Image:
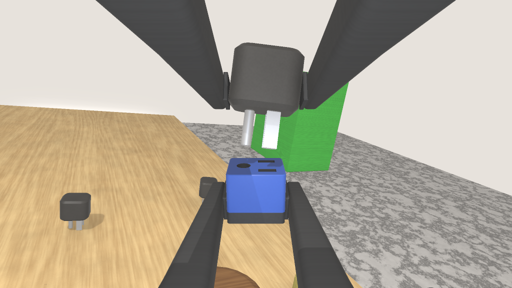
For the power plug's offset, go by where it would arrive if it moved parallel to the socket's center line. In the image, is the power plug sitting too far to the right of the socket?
Yes
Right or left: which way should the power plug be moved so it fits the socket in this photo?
left
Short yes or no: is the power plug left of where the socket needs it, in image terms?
No
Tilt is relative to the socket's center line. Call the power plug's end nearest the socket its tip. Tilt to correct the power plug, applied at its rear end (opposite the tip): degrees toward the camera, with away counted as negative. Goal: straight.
17°
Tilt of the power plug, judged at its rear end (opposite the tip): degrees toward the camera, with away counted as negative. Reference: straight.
-17°
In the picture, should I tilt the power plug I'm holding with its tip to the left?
No
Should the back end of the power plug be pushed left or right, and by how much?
Left, 7°
